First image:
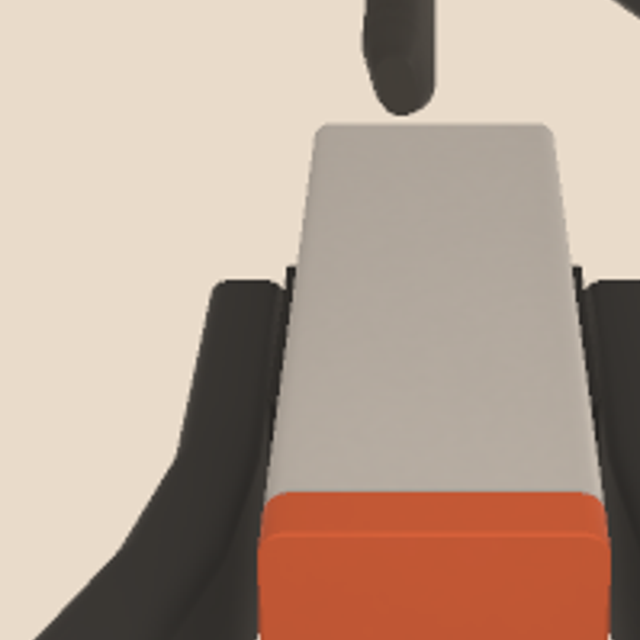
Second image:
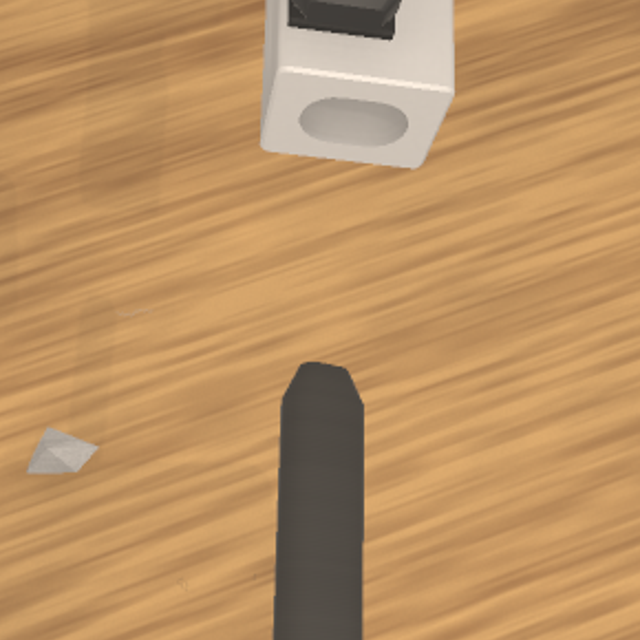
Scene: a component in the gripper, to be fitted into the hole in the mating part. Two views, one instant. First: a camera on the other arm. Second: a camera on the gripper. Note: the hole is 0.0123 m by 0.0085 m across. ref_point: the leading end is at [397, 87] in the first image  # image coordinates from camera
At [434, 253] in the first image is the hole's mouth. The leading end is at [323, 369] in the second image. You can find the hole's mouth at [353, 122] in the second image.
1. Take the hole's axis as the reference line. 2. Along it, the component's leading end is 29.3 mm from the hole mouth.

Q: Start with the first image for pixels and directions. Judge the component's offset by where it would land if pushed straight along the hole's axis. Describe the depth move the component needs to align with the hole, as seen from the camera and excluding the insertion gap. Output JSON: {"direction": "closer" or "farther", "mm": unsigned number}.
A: {"direction": "closer", "mm": 2.4}

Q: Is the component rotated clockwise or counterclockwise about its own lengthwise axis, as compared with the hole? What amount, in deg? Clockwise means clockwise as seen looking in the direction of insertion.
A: 15° clockwise

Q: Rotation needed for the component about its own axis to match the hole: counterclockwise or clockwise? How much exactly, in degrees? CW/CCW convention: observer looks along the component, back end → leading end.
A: 15° counterclockwise

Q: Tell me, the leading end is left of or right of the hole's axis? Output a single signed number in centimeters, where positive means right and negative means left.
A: -0.30

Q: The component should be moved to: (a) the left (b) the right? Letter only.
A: b
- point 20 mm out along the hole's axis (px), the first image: [434, 114]
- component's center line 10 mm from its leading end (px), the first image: [399, 36]
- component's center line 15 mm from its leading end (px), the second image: [321, 504]
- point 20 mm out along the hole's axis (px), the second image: [351, 280]
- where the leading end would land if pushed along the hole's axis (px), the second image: [328, 136]
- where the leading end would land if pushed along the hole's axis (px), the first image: [388, 284]

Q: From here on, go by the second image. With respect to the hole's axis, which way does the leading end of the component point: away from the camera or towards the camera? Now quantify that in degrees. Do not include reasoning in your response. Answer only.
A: 0°
